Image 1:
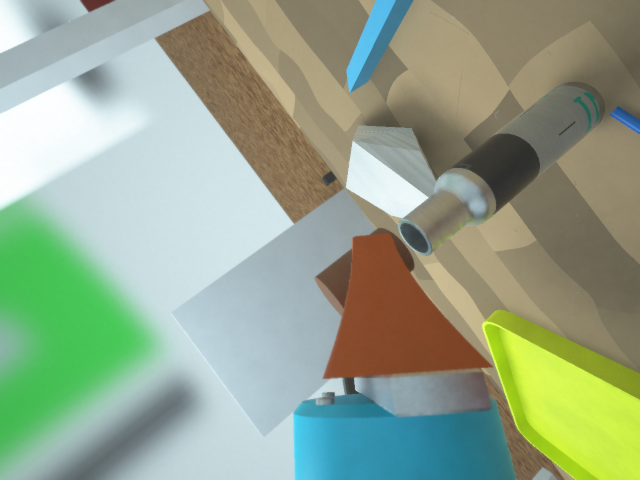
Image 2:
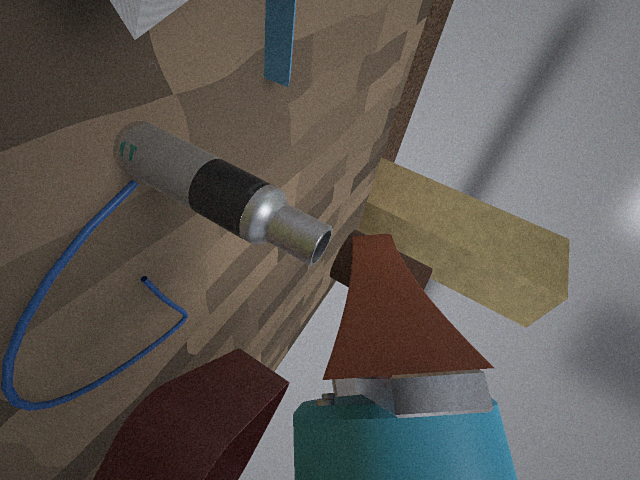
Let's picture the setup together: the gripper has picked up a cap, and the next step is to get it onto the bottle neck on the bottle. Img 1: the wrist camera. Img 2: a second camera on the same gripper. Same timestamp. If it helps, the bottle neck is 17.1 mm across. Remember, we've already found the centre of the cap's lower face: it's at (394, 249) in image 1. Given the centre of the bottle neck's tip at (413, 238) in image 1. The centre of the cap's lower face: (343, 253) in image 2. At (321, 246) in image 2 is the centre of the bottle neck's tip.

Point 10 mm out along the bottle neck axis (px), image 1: (394, 253)
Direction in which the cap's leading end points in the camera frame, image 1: [0.78, -0.58, 0.22]
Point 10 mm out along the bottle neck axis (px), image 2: (344, 259)
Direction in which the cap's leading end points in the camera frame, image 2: [-0.85, -0.46, 0.25]
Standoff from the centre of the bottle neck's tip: 8 mm
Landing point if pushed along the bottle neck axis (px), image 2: (323, 243)
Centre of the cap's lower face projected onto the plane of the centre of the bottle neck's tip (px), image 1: (410, 236)
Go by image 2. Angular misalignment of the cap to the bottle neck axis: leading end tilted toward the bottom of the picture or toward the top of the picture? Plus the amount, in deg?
0°
